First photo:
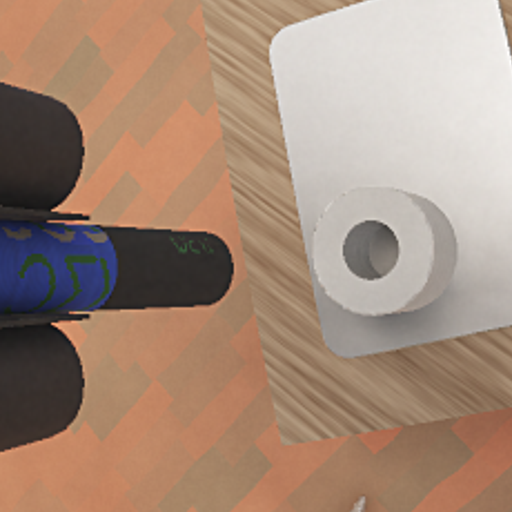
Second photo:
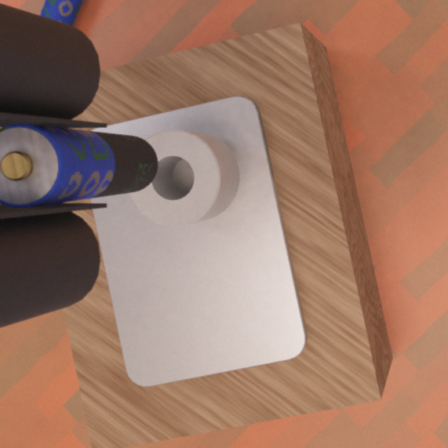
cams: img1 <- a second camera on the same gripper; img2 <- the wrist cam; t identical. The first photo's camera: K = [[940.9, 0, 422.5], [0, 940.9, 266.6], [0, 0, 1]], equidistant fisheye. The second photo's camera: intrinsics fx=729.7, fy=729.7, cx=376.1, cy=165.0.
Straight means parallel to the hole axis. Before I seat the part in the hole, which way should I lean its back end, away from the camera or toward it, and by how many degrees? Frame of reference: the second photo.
Away from the camera, by 7 degrees.

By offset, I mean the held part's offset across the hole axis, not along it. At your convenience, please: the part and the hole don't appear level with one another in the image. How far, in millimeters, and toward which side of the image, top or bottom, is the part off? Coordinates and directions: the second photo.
Toward the top, 3 mm

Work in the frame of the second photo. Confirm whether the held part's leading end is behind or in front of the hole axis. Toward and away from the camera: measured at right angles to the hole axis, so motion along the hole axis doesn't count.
In front

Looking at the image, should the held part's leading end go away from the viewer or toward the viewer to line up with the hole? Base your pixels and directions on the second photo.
Away
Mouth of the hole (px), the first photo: (370, 250)
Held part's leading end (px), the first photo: (205, 269)
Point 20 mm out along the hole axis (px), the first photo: (328, 247)
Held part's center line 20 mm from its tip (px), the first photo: (109, 268)
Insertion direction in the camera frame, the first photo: [0.29, 0.00, 0.96]
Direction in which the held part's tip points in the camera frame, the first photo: [0.41, 0.01, 0.91]
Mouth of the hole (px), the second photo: (172, 178)
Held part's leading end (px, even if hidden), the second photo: (129, 164)
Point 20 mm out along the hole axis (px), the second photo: (138, 179)
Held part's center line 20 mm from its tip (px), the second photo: (90, 164)
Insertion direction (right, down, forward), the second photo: [0.10, 0.00, 1.00]
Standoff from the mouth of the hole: 44 mm
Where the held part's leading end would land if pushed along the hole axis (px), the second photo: (208, 163)
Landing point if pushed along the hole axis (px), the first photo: (324, 269)
